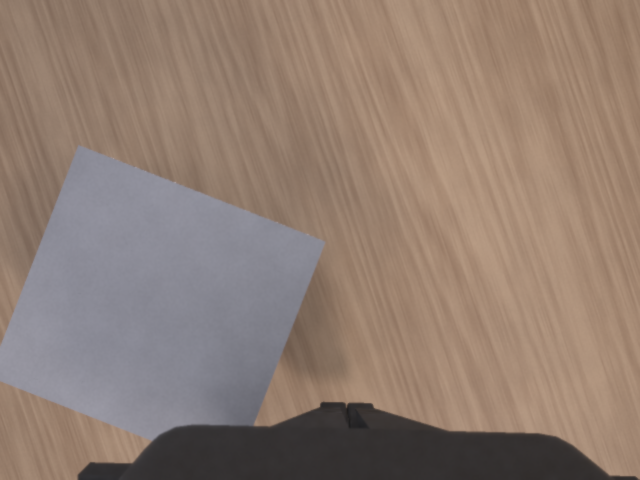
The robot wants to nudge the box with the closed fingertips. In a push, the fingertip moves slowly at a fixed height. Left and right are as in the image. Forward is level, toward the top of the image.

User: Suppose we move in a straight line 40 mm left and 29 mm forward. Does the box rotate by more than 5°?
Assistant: No

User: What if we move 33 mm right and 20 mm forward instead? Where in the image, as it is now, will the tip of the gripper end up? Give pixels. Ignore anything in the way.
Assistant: (440, 353)

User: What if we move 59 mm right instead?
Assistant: (517, 412)
